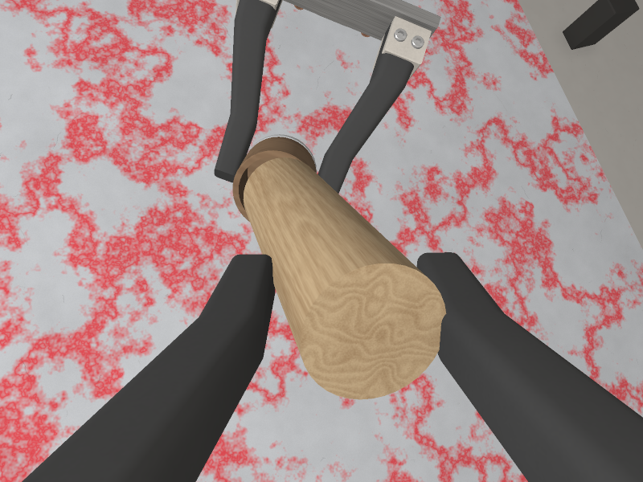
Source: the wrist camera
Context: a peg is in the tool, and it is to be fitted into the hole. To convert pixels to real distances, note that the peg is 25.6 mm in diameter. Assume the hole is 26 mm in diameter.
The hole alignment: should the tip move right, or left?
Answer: left
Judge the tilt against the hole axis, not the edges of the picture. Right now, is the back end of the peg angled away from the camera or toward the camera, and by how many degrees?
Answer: Toward the camera, 6 degrees
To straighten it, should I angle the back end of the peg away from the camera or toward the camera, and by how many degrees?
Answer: Away from the camera, 6 degrees
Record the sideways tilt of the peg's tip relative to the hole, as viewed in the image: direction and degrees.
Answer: Left, 13°
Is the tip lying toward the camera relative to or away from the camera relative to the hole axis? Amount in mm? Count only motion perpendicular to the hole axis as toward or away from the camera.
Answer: 6.5 mm toward
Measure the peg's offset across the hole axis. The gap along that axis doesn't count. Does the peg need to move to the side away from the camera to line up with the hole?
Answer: Yes
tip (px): (283, 197)
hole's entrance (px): (274, 191)
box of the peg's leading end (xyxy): [243, 157, 322, 234]
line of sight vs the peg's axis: 18 deg
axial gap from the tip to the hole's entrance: 23.1 mm
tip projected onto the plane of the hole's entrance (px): (287, 177)
